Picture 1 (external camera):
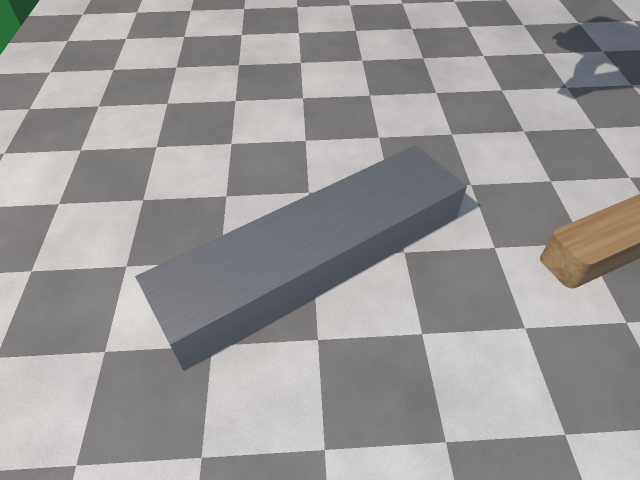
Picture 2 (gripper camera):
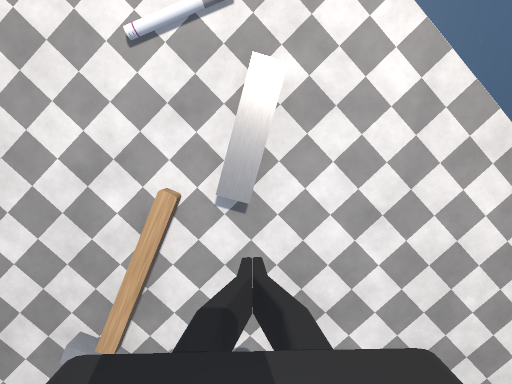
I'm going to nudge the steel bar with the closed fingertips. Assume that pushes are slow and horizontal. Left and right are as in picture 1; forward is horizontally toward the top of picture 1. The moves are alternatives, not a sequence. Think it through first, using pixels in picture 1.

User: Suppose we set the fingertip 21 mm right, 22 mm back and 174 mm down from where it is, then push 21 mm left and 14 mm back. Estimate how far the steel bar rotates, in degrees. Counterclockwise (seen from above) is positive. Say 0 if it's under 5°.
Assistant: Center of mass: (314, 243)
Path: (461, 160) to (430, 176)
The line of the push goes through the center of mass.
That leaves almost no lever to turn it.
Answer: 0

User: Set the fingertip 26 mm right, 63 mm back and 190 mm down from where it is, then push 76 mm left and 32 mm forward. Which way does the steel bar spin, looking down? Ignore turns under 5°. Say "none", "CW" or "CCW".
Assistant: Center of mass: (314, 243)
Path: (477, 228) to (345, 189)
Looking along the push, its line passes 54 mm right of the center of mass.
Pushing on the right turns it counterclockwise.
Answer: CCW

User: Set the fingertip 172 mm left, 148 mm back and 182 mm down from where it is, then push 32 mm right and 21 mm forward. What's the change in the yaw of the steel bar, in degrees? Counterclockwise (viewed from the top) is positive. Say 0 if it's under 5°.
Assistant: Center of mass: (314, 243)
Path: (89, 357) to (169, 317)
The line of the push goes through the center of mass.
That leaves almost no lever to turn it.
Answer: 0

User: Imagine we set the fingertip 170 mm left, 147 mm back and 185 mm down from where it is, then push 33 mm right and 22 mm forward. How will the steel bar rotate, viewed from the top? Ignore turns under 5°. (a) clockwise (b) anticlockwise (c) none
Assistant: Center of mass: (314, 243)
Path: (97, 357) to (177, 316)
Looking along the push, its line passes 1 mm left of the center of mass.
That leaves almost no lever to turn it.
Answer: c
